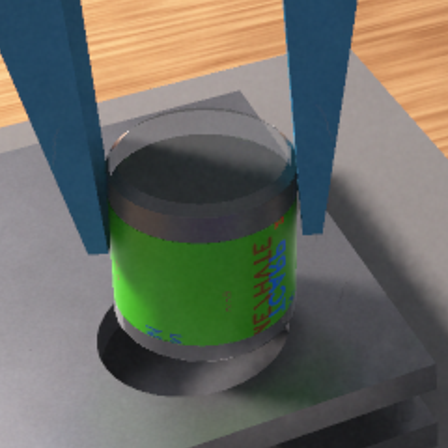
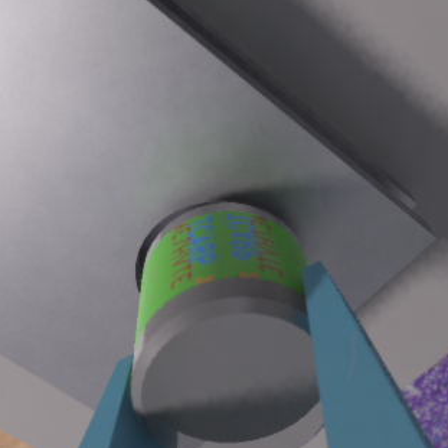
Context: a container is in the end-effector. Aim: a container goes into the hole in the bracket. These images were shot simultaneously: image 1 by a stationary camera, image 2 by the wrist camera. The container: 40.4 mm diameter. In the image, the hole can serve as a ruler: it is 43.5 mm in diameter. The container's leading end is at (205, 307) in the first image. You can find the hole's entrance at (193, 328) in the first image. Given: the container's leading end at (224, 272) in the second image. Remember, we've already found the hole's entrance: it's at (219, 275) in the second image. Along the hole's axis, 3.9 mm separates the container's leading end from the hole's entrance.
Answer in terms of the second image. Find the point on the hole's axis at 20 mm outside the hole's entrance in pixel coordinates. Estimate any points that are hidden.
(218, 327)
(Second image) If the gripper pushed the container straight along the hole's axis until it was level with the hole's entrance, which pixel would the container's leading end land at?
(224, 263)
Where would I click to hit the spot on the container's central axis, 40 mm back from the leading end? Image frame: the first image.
(202, 160)
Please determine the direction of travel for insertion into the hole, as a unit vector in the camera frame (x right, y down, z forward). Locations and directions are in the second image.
[0.00, -0.38, 0.92]
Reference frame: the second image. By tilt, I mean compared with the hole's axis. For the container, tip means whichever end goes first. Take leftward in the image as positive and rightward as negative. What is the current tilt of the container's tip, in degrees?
4°
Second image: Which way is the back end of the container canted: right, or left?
It's canted right.
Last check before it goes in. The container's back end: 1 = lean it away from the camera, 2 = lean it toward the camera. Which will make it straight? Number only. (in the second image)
1
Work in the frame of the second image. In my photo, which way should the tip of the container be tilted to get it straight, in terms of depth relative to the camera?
Toward the camera
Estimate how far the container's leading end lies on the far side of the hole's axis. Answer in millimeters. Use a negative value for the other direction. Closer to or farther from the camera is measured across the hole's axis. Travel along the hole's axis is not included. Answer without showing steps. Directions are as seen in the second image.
-3.9
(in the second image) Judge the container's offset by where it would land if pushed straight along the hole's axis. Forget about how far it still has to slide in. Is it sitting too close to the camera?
Yes
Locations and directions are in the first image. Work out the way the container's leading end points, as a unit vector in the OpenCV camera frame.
[-0.03, 0.85, 0.53]
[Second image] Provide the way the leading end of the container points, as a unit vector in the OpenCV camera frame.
[-0.07, -0.34, 0.94]
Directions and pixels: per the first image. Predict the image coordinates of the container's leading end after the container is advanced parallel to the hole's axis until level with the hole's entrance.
(207, 320)
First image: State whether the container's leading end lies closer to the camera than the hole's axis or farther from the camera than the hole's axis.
farther
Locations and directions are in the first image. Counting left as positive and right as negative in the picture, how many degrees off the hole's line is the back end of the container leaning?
-5°
